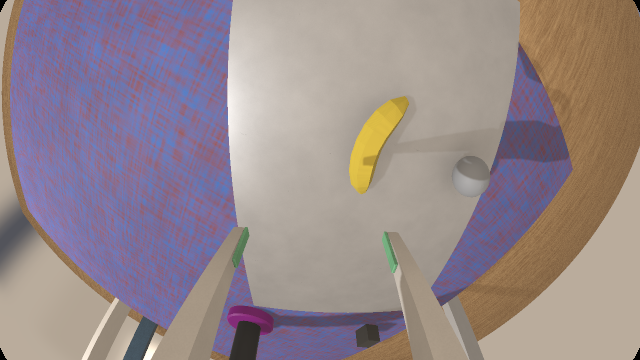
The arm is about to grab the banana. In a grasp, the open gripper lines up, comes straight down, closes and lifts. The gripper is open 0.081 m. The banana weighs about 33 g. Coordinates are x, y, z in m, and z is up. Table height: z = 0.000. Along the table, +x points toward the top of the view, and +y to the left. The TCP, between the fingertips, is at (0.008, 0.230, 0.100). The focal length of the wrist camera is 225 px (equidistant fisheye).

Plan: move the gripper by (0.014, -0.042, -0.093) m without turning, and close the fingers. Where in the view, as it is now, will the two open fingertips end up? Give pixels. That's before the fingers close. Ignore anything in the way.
(319, 154) and (403, 158)

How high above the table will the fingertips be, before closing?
0.008 m

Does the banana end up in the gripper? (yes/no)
yes

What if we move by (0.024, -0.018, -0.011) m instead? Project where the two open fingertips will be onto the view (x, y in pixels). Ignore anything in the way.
(276, 187) and (411, 191)

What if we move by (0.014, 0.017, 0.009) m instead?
(212, 219) and (359, 227)
